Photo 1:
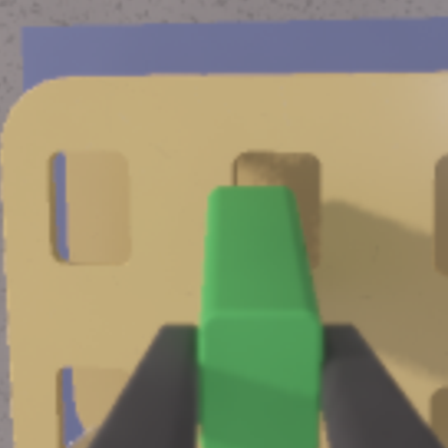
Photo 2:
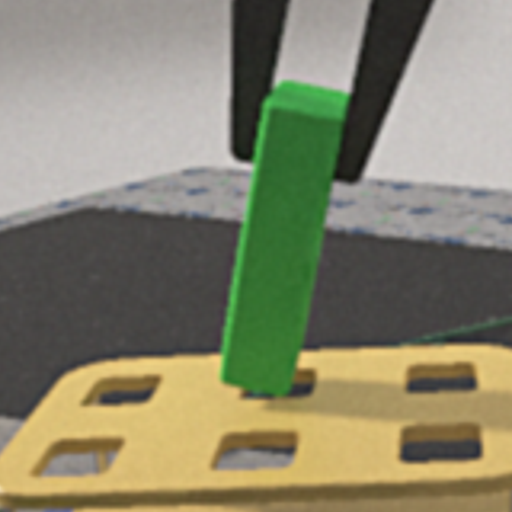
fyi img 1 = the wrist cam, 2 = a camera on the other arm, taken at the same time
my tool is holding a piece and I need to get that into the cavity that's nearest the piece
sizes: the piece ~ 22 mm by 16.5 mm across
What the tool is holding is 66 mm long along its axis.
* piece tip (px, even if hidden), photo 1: (251, 242)
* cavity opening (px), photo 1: (276, 212)
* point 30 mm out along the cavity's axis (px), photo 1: (238, 233)
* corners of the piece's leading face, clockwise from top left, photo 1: (210, 188), (292, 188), (290, 294), (211, 294)
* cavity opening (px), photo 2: (279, 383)
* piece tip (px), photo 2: (259, 370)
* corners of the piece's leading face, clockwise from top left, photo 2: (235, 344), (297, 357), (284, 398), (218, 384)
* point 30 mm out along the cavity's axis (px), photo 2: (270, 259)
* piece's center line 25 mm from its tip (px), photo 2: (276, 272)
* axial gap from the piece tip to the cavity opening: 5 mm
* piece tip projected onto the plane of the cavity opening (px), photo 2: (261, 391)
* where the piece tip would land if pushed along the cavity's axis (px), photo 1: (257, 238)

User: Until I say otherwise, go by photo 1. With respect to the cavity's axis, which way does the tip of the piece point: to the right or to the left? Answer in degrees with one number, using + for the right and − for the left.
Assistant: -14

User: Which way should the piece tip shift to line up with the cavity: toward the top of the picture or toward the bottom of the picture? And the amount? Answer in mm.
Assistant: 5 mm up

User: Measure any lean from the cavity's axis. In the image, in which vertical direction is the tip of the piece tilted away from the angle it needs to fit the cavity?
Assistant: Up

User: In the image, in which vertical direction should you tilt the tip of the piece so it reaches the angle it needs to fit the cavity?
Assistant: Down
